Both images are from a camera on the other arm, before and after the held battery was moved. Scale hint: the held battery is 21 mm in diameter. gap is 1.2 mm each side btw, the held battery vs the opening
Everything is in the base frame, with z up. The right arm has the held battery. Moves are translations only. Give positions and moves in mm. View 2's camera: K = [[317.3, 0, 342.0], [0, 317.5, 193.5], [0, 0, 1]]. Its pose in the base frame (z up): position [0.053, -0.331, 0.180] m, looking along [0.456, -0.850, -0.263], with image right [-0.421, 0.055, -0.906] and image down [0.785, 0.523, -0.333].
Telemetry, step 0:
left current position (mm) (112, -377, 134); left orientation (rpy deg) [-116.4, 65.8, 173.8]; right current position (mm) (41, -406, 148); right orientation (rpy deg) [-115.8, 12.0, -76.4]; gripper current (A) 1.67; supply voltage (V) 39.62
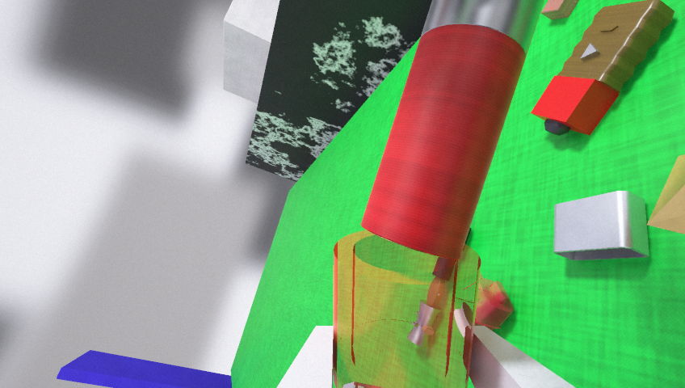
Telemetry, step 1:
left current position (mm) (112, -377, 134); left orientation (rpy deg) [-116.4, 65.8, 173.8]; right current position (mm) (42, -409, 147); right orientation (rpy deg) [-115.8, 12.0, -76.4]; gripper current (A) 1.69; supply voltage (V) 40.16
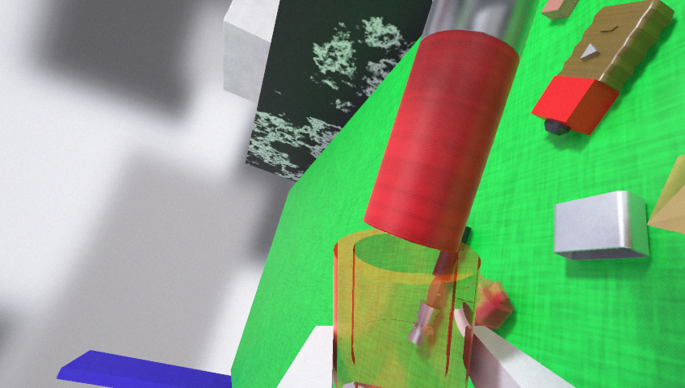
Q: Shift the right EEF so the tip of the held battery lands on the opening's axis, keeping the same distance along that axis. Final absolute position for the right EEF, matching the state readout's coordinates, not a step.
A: (43, -411, 147)
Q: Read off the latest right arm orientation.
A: [-115.8, 12.0, -76.4]
